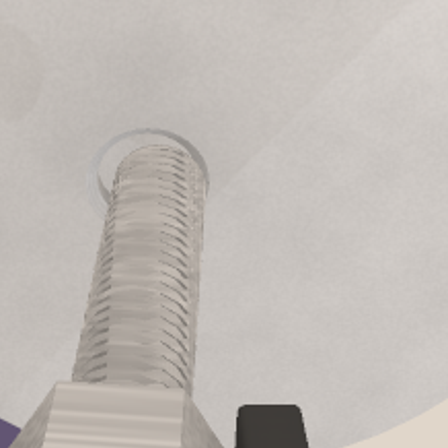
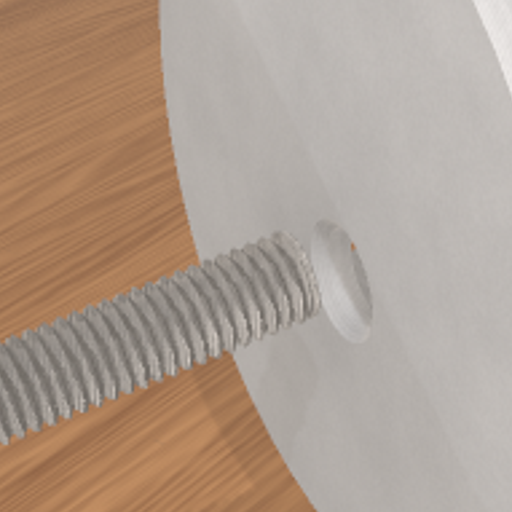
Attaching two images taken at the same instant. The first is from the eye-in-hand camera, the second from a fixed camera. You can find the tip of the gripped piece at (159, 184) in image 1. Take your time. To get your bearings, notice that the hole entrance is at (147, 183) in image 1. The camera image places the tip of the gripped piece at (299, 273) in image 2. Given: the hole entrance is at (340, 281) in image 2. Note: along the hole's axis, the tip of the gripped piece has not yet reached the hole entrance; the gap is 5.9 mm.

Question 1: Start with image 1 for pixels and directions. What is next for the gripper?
Swing the gripped piece's tail end 6 degrees right, pivoting on its tip. Shift the gripped piece 2.1 mm left and 3.1 mm farther from the camera. Then guide it straight in.

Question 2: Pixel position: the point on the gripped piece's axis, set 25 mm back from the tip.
(148, 265)

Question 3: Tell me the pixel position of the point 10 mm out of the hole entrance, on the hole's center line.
(148, 213)

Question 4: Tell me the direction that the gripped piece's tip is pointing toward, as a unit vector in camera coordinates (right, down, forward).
[0.10, -0.49, 0.86]

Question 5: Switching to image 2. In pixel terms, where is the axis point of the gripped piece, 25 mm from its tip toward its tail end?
(161, 328)

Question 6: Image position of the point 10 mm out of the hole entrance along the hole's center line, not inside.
(286, 297)

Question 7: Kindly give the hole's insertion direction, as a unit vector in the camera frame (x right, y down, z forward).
[0.85, -0.23, 0.47]

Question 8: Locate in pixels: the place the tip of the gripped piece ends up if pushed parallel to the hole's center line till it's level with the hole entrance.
(330, 264)

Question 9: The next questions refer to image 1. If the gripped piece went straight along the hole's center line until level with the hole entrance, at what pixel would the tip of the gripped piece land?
(158, 167)

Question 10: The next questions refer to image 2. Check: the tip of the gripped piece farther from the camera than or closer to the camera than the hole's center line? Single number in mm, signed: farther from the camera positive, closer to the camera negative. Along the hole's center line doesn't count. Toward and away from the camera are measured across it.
2.0

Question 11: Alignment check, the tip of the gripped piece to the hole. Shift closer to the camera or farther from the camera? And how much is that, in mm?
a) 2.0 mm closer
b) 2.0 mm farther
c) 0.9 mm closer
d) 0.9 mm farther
a

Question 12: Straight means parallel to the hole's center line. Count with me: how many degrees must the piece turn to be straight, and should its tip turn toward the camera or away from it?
3 degrees, away from the camera.
